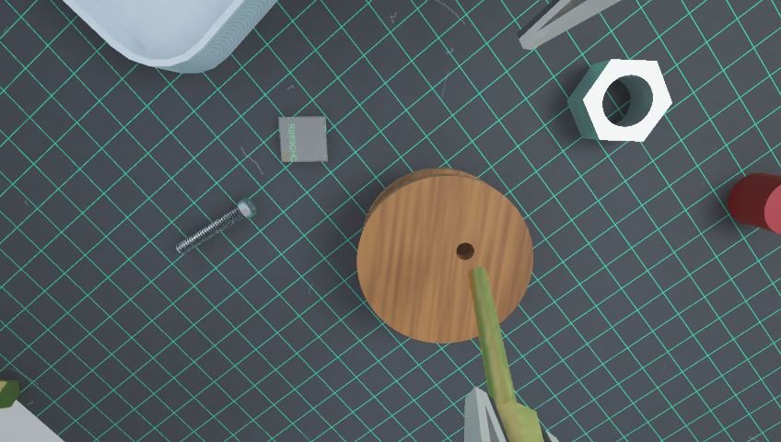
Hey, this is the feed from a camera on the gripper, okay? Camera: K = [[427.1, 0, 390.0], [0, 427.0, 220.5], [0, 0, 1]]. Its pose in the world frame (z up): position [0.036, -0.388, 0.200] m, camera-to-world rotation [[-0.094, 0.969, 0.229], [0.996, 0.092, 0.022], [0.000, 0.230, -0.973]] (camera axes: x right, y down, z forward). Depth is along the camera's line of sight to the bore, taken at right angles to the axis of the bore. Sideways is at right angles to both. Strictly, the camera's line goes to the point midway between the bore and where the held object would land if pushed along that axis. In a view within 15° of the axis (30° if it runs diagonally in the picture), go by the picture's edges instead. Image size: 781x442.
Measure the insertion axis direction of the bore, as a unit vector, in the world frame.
[0.00, 0.00, -1.00]

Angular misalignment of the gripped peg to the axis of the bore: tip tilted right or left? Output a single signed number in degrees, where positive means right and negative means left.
13

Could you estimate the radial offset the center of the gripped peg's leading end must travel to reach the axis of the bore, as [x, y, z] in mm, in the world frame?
[0.0, 0.1, 0.0]

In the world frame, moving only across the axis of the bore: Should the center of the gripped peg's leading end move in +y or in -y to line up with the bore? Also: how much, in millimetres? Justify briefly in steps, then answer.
Move right ≈ 0.1 mm, along [-0.58, 0.81, 0.00]
Move away from the camera ≈ 0.1 mm, along [0.81, 0.58, 0.00]
y: 0.1 × 0.81 + 0.1 × 0.58 = 0.1 mm
=> 0.1 mm +y

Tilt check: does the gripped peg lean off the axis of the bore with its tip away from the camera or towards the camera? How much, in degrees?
20° towards

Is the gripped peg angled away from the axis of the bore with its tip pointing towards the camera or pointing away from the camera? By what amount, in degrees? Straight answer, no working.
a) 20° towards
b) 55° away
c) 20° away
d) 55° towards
a

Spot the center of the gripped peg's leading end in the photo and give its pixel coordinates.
(477, 273)

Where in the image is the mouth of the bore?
(465, 251)

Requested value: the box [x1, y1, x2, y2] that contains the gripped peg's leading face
[468, 266, 487, 280]

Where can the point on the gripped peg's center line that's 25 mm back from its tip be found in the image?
(489, 330)

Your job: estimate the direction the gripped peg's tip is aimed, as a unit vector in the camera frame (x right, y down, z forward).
[0.02, -0.60, 0.80]

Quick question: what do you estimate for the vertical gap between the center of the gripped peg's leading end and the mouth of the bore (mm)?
26.7

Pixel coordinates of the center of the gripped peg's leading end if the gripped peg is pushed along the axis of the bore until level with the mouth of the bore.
(464, 251)

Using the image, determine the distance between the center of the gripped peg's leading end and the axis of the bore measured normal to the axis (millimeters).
0.1
